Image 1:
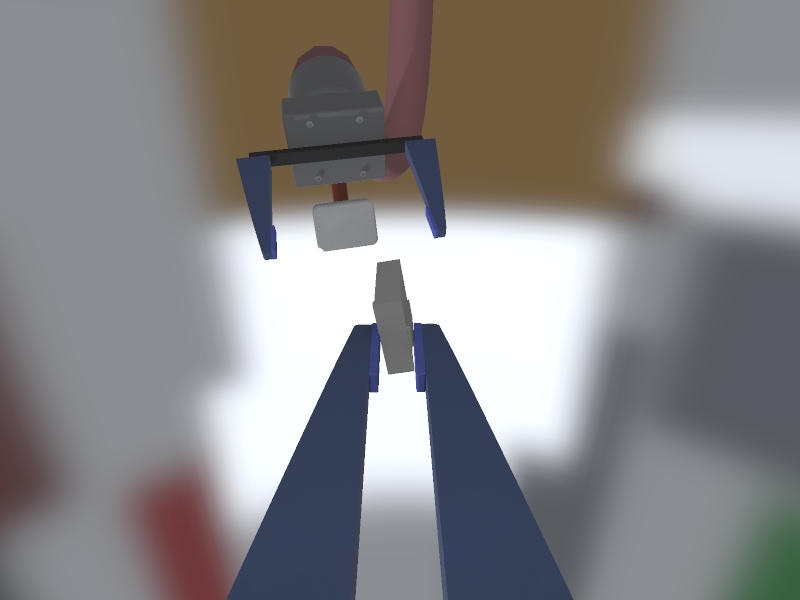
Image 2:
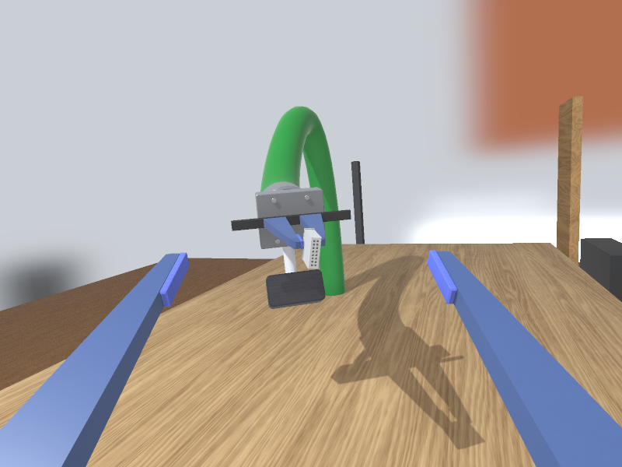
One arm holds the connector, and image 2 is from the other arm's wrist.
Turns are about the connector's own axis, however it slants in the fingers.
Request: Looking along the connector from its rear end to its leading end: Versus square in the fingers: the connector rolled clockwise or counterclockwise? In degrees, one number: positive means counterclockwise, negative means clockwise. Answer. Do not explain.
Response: 9
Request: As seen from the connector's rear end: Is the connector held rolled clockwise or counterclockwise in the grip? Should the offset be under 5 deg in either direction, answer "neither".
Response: Counterclockwise
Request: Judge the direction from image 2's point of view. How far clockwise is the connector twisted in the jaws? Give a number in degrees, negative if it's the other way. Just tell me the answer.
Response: 9
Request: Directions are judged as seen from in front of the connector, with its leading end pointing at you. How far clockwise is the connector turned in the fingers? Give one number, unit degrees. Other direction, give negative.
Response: 9
